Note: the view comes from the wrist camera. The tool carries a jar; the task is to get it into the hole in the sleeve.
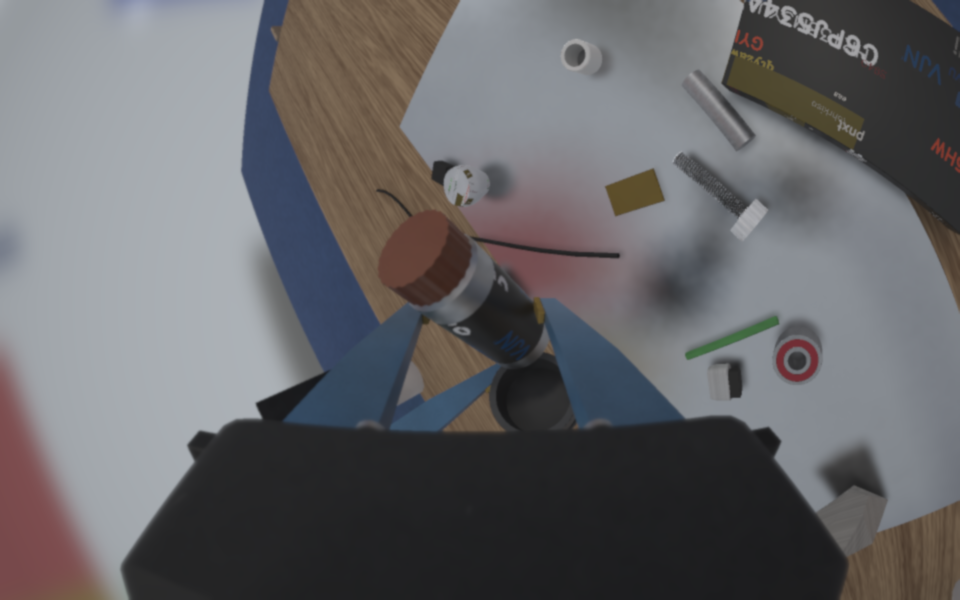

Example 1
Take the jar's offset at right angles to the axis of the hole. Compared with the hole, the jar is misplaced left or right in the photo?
Left
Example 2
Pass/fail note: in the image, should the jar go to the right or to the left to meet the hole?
To the right
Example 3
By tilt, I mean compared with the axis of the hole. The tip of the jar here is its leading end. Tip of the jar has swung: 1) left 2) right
2
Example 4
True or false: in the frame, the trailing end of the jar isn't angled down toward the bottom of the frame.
True
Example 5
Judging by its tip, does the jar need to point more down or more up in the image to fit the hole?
up
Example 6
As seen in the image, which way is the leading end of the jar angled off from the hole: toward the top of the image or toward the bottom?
bottom
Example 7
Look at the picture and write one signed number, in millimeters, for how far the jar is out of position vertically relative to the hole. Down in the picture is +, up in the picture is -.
-23 mm
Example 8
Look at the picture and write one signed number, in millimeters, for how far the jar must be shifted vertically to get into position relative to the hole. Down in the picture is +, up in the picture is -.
+23 mm
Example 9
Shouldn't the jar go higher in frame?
No
